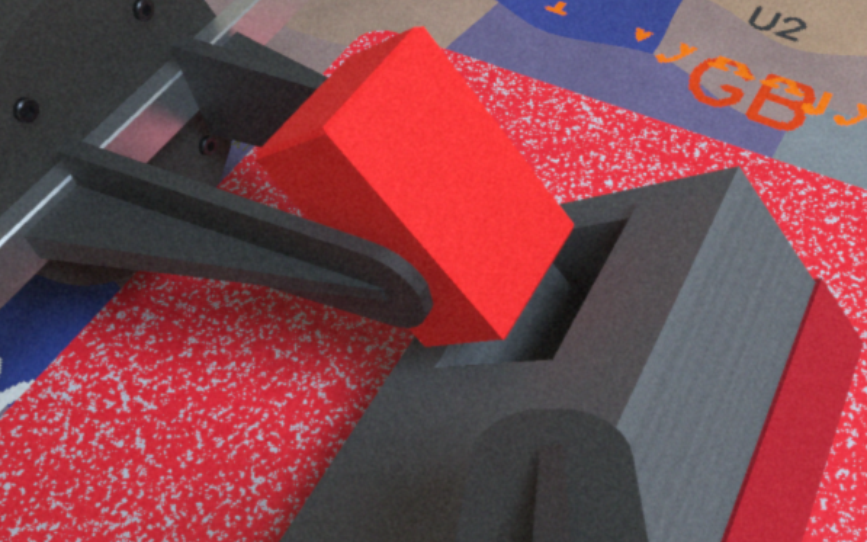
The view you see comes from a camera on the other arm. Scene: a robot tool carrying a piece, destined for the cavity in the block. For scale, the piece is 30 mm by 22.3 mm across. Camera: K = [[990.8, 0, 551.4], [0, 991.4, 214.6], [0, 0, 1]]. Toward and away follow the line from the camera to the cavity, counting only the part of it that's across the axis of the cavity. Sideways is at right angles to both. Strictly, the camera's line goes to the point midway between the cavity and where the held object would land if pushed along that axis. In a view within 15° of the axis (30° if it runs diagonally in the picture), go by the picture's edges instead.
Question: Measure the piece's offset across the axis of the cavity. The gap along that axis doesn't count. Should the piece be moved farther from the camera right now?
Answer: Yes

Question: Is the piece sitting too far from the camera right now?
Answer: No

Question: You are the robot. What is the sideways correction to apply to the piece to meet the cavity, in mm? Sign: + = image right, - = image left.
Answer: +5.5 mm
